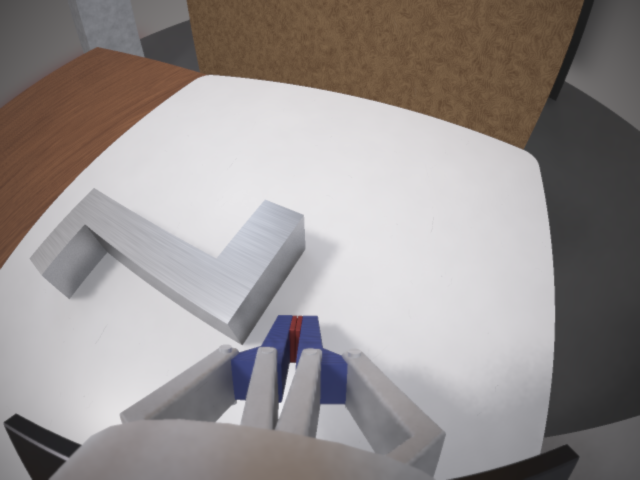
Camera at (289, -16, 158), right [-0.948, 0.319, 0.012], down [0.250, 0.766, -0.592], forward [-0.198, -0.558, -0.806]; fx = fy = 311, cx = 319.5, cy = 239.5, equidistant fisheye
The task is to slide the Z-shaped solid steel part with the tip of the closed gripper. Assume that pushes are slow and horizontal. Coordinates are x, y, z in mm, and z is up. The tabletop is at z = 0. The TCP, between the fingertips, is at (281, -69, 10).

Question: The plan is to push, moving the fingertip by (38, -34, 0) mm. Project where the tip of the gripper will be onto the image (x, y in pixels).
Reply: (214, 292)

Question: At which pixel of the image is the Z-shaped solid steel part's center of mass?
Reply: (150, 255)

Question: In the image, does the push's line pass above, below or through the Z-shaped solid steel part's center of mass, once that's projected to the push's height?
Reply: Through it

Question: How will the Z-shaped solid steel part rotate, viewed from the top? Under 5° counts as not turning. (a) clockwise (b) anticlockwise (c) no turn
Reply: c
